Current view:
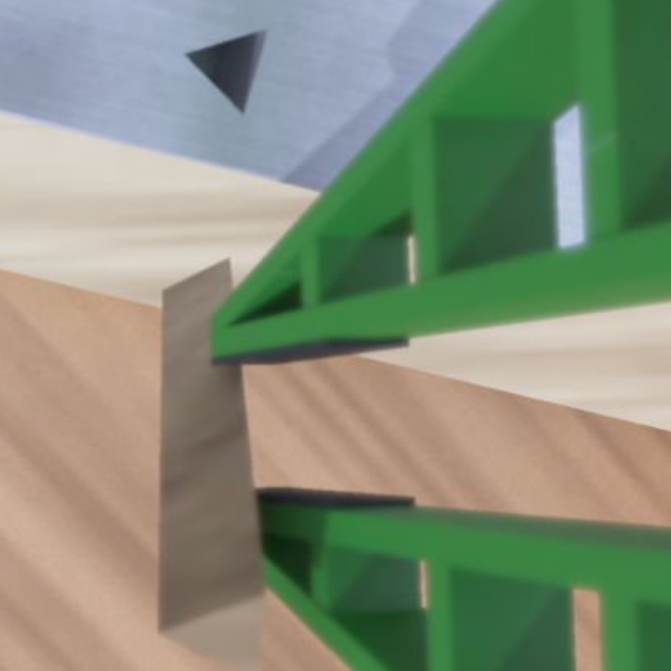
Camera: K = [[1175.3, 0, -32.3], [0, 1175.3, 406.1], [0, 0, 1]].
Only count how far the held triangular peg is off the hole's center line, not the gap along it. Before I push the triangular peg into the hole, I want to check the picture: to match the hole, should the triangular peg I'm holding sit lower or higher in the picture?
higher

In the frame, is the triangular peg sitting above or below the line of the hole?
Below

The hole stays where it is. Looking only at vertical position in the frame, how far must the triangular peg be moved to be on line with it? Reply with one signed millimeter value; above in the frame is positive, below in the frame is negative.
+22.1 mm

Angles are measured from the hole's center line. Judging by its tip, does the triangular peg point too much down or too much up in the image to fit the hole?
up

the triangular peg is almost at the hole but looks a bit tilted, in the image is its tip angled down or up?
its tip is angled up.

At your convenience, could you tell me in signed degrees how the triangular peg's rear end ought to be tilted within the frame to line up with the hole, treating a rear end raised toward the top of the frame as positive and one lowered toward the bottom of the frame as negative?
+16°

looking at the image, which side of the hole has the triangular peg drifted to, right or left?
left

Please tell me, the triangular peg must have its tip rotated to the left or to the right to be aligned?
To the left.

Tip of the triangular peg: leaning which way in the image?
Right

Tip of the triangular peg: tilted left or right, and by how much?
Right by 6°

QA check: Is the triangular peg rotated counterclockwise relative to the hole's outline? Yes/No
Yes
